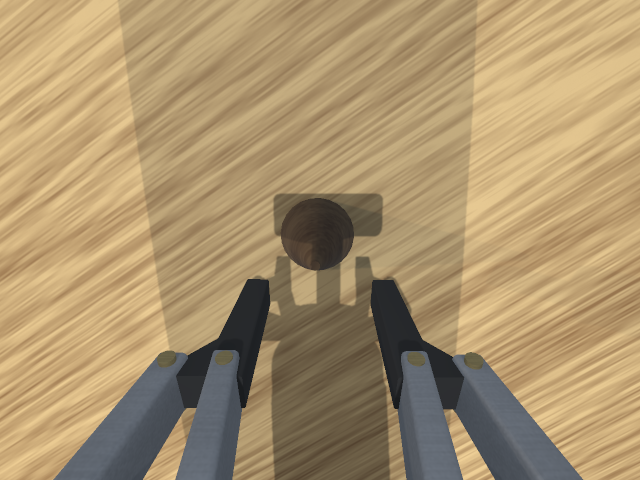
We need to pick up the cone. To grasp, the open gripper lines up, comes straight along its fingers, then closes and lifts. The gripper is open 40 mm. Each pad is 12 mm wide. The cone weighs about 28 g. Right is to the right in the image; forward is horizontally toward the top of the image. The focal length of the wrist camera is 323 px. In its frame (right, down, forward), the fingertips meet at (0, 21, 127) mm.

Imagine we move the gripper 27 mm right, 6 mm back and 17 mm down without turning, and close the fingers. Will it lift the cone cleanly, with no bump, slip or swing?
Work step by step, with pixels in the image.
Open fingertips: (336, 292) and (425, 293)
Their height above the table: 63 mm
Way in: clear.
Between the pads: nothing. They close 21 mm short of it.
Answer: No

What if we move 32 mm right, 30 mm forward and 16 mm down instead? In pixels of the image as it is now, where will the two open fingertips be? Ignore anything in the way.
(347, 213) and (442, 213)

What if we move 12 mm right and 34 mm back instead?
(300, 370) and (397, 371)
